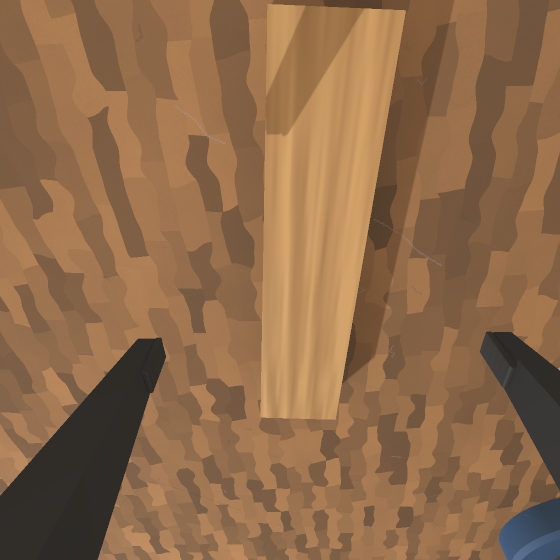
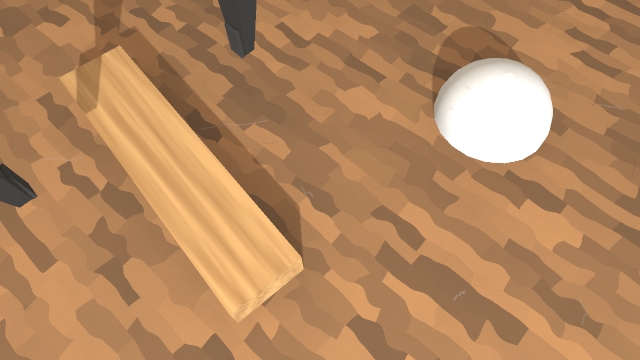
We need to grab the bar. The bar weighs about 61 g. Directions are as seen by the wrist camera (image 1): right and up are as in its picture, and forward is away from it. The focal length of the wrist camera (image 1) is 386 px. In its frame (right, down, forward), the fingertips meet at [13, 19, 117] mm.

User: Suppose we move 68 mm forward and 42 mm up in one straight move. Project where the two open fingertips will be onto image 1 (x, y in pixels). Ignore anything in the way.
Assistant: [207, 235] and [408, 230]

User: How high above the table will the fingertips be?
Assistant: -28 mm

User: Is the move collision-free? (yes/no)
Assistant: no
